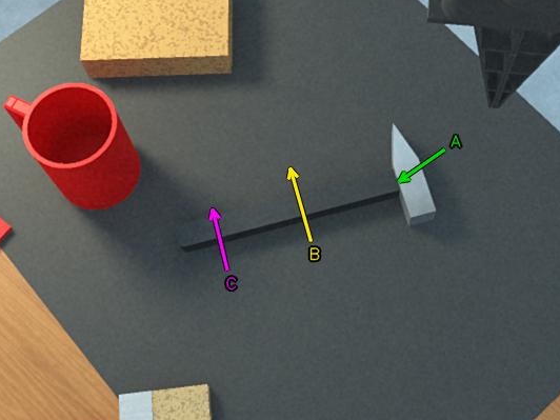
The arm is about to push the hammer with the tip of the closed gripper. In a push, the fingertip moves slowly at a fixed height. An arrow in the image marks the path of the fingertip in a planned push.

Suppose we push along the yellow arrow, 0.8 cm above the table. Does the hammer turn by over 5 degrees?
Yes.
